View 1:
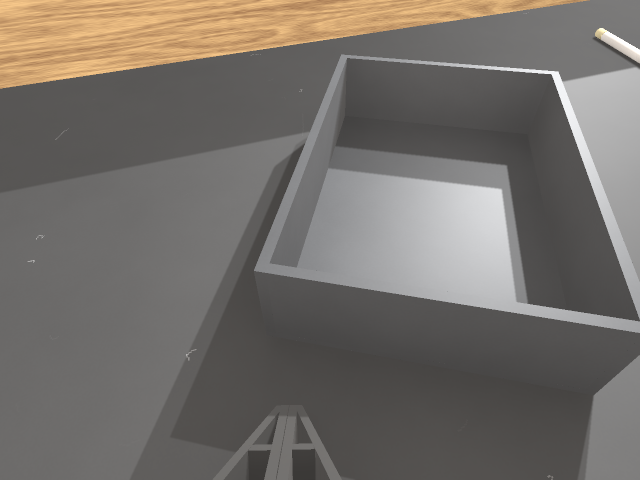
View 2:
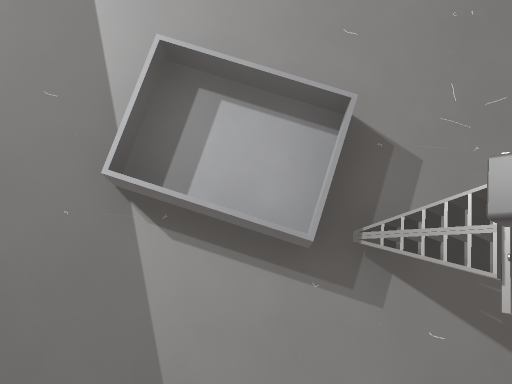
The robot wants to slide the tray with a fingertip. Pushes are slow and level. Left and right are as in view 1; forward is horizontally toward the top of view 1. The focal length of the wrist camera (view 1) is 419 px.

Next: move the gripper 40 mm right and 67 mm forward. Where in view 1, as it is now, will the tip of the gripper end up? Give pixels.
(391, 261)

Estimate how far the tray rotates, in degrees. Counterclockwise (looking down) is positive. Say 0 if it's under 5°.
0

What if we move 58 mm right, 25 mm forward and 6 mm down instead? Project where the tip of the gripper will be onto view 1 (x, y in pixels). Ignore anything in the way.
(454, 360)

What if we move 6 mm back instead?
(289, 446)

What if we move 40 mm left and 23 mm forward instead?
(179, 360)

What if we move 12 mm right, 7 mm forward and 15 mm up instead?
(329, 381)
